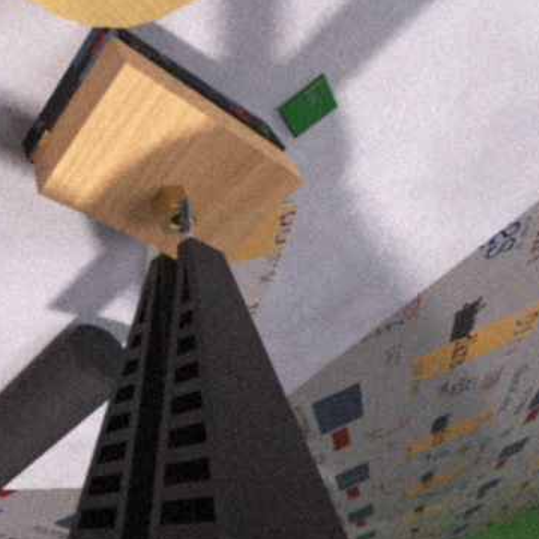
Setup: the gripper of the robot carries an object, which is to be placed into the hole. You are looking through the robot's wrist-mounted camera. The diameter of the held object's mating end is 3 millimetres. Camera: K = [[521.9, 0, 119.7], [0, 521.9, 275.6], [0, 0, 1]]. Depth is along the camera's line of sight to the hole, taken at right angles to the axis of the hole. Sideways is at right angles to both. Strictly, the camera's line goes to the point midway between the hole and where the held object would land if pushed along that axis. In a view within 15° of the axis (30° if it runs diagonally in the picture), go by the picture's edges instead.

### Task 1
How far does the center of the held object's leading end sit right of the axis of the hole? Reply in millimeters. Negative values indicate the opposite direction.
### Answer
3.3
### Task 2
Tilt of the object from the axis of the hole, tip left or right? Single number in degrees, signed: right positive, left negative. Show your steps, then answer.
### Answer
Tip at (184, 202)
10 mm back along its center line: (185, 237)
If it were straight, that would be at (196, 228)
The difference has a component of 13.2 px left
At about 4.39 px/mm, that's 13.2 / 4.39 = 3.0 mm
Its rear end leans asin(3.0 / 10) = 17° that way, so its tip points right
Answer: 17
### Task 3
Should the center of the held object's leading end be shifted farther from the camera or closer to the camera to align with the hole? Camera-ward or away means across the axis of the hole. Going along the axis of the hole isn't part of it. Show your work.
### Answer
Tip at (184, 202), hole at (178, 220)
Gap along the axis ≈ 3.1 mm
Pushed straight in, it lands at (181, 195)
Its miss has a component of 22.2 px closer to the camera
Scale that way ≈ 3.04 px/mm
Offset = 22.2 / 3.04 = 7.3 mm
Answer: farther
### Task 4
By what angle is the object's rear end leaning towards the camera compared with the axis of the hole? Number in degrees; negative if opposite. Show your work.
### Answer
Tip at (184, 202)
10 mm back along its center line: (185, 237)
If it were straight, that would be at (196, 228)
The difference has a component of 5.8 px farther from the camera
At about 3.16 px/mm, that's 5.8 / 3.16 = 1.8 mm
Its rear end leans asin(1.8 / 10) = 10° that way, so its tip points closer to the camera
Answer: -10
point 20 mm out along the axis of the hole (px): (201, 273)
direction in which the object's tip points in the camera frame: [0.03, -0.87, 0.49]
